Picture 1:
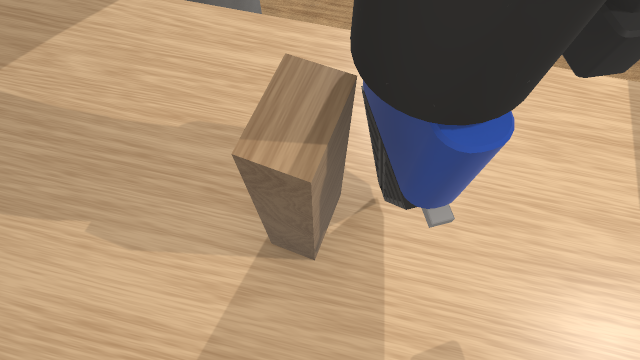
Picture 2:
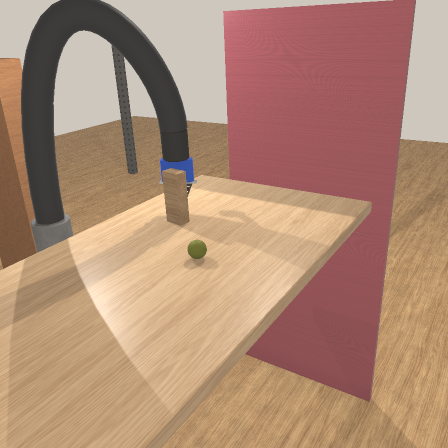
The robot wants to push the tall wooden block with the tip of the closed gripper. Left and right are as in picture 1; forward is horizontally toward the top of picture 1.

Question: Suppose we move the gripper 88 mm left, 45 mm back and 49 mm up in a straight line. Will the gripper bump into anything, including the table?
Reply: Yes
